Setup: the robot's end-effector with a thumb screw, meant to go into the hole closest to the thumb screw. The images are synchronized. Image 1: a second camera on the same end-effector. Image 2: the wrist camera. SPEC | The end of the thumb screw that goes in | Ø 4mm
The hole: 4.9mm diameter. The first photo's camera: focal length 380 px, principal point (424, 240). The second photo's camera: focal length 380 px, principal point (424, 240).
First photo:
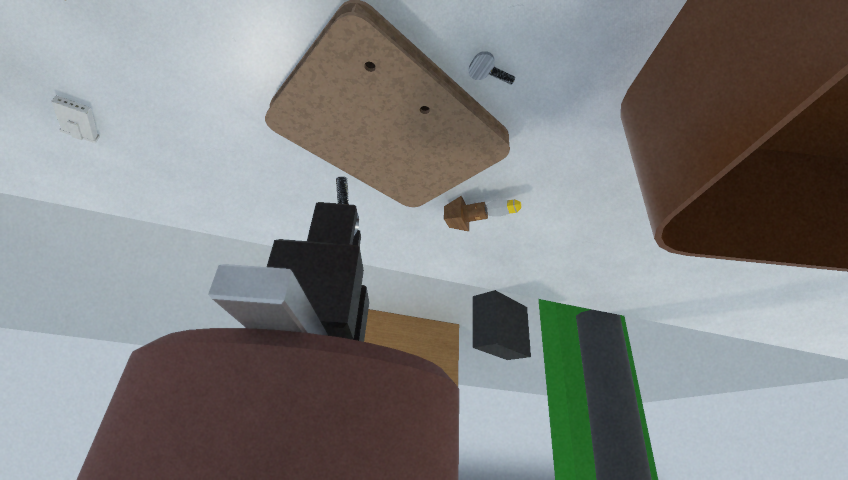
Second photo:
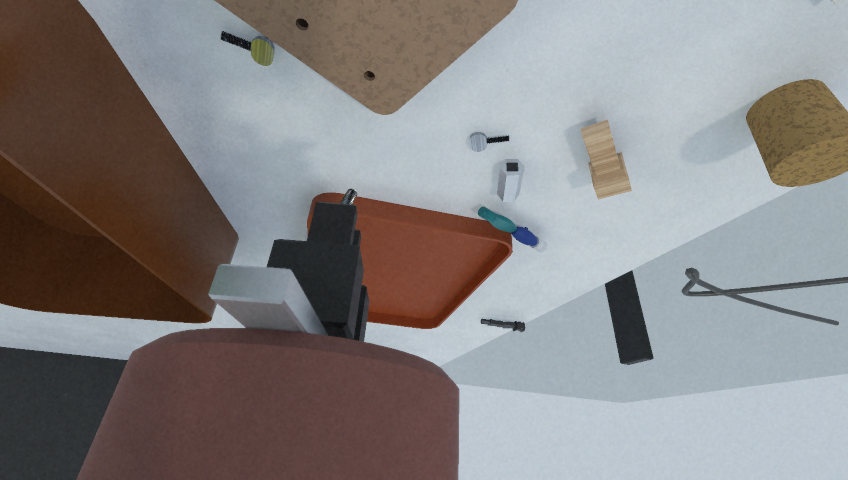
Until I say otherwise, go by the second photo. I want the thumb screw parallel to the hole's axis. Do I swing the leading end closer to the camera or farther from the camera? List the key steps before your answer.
Leading end at (352, 192)
10 mm back along its center line: (342, 210)
If it were straight, that would be at (348, 215)
The difference has a component of 2.8 px closer to the camera
At about 1.54 px/mm, that's 2.8 / 1.54 = 1.8 mm
Its rear end leans asin(1.8 / 10) = 10° that way, so its leading end points farther from the camera
So: closer

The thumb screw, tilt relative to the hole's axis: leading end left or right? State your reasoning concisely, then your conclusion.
Leading end at (352, 192)
10 mm back along its center line: (342, 210)
If it were straight, that would be at (348, 215)
The difference has a component of 7.0 px left
At about 2.95 px/mm, that's 7.0 / 2.95 = 2.4 mm
Its rear end leans asin(2.4 / 10) = 14° that way, so its leading end points right
So: right

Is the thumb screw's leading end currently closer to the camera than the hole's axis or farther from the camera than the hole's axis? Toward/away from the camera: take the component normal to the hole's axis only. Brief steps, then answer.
The second photo: leading end at (352, 192), hole at (369, 76)
The first photo: leading end at (341, 178), hole at (370, 66)
Let g be the gap along the axis, d the offset away from the second photo's camera, and s the offset to the right in the second photo
s ≈ 1.8 mm
In the second photo it looks 39.7 mm out along the axis: 0.62 g + 0.78 d - 0.01 s = 39.7
In the first photo it looks 37.0 mm out along the axis: 0.61 g - 0.8 d + 0.02 s = 37.0
Solving: g = 62.4 mm, d = 1.3 mm
So: farther

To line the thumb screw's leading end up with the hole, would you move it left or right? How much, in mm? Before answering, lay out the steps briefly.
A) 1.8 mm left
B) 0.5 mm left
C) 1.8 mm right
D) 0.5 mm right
Leading end at (352, 192), hole at (369, 76)
Gap along the axis ≈ 62.5 mm
Pushed straight in, it lands at (372, 79)
Its miss has a component of 4.1 px right
Scale that way ≈ 2.32 px/mm
Offset = 4.1 / 2.32 = 1.8 mm
So: A
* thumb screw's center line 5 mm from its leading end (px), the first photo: (342, 191)
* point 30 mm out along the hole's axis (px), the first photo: (359, 115)
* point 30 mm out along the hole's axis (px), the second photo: (360, 124)
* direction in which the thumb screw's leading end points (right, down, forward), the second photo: [0.23, -0.70, 0.68]
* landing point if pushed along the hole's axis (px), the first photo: (366, 63)
